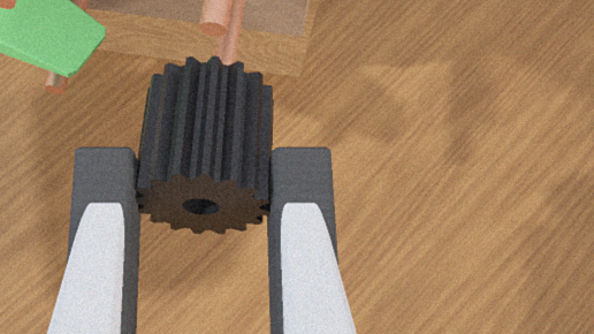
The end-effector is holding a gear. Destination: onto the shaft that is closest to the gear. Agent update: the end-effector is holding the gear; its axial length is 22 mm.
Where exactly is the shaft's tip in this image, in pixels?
(212, 29)
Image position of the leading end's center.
(210, 95)
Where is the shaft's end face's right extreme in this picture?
(226, 32)
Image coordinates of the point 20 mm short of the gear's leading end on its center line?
(202, 194)
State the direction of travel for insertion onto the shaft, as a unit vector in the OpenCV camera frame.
[0.16, -0.93, 0.32]
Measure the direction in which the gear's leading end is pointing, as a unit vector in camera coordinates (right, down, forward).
[0.07, -0.86, 0.51]
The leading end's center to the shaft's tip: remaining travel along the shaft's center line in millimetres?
11.2 mm
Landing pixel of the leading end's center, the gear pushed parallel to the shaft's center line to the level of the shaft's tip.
(220, 40)
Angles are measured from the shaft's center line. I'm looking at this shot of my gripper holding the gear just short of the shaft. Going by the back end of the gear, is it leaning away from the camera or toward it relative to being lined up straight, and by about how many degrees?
Toward the camera, 12°
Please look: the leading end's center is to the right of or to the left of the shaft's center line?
Right
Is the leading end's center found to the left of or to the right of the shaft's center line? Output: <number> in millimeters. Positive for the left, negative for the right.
-1.7
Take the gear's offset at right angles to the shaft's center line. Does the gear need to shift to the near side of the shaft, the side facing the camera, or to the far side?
near
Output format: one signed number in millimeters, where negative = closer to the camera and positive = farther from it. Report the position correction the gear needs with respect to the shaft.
-3.7
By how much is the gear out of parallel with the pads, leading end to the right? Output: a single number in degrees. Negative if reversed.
4
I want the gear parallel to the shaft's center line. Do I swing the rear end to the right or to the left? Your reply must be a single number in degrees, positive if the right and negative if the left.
-4
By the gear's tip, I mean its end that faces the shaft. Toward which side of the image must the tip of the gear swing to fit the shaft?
Right
